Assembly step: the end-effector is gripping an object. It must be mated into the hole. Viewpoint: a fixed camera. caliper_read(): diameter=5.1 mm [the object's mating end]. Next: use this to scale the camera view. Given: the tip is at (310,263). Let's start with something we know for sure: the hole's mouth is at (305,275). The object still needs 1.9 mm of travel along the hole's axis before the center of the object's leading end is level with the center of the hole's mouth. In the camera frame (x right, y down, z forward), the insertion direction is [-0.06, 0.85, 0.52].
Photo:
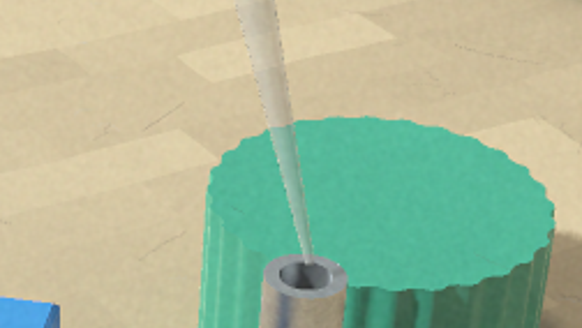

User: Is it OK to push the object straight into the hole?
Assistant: No. Tilt the object's upper end 17° to the right and 22° nearer to the camera, pivoting on its tip. Shift the object 0.5 mm further from the camera. Then guide it straight in.
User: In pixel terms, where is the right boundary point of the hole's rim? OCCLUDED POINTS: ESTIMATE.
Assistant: (332,278)
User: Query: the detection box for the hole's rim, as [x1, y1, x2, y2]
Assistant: [278, 261, 332, 290]
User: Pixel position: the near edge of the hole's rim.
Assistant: (304,290)
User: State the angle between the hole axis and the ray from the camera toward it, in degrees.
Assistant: 58°
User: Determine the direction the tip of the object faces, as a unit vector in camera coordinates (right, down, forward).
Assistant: [0.21, 0.97, 0.14]
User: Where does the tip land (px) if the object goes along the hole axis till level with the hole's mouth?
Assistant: (309,278)
